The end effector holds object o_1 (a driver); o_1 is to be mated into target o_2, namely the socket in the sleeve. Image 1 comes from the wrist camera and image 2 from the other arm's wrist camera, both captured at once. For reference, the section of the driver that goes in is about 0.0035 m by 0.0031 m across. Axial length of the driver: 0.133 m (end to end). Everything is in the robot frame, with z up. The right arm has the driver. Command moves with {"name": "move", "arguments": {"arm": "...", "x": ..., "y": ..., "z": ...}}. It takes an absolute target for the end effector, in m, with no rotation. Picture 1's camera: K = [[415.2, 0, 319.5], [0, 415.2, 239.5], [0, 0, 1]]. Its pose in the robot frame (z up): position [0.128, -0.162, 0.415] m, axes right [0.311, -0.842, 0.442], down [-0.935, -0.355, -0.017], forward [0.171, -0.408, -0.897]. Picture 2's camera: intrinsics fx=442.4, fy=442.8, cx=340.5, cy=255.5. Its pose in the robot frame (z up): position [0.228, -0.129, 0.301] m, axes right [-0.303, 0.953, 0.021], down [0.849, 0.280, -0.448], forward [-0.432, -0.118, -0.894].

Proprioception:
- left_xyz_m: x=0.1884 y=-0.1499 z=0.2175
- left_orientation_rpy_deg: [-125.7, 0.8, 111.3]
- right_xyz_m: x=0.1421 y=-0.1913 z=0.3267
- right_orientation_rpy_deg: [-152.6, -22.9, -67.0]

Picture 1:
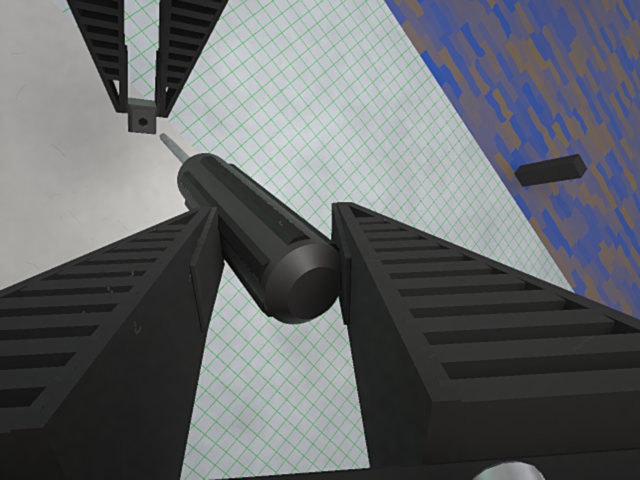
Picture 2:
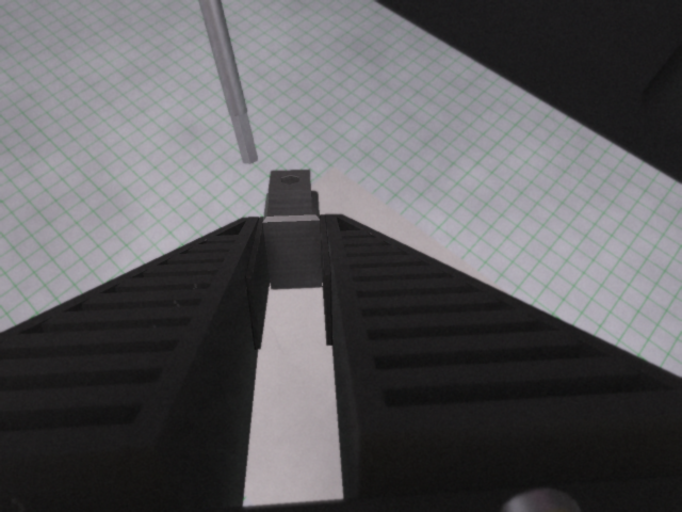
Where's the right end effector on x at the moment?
0.1421 m
